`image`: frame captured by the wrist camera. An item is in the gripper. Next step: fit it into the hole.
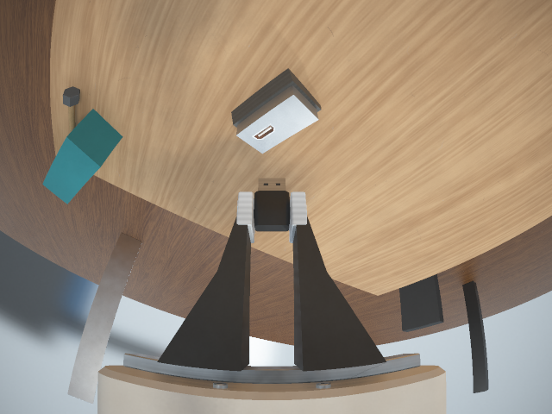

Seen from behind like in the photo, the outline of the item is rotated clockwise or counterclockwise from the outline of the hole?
clockwise

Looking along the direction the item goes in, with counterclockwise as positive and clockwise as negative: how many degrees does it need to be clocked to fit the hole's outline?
42°

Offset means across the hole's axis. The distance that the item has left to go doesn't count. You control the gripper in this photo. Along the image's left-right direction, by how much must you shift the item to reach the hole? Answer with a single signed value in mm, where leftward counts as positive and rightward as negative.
+4 mm

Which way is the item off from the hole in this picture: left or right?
right

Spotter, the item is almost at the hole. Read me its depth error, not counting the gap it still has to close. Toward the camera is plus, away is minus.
+4 mm

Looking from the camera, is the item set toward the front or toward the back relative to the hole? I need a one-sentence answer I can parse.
It is set toward the front.
